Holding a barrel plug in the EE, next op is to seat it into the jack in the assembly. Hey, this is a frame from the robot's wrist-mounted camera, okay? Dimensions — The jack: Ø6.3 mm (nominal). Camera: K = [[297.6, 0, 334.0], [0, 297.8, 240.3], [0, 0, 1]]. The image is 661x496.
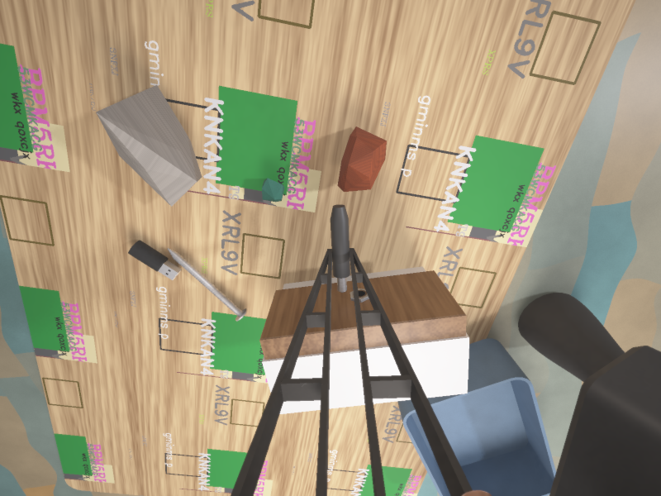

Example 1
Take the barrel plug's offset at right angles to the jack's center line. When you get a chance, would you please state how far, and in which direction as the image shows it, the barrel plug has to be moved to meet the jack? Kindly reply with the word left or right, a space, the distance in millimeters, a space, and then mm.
right 10.1 mm

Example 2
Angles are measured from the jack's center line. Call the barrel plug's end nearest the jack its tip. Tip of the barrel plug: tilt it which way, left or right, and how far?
5° to the right

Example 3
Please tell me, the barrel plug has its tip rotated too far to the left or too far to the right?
Too far to the left.
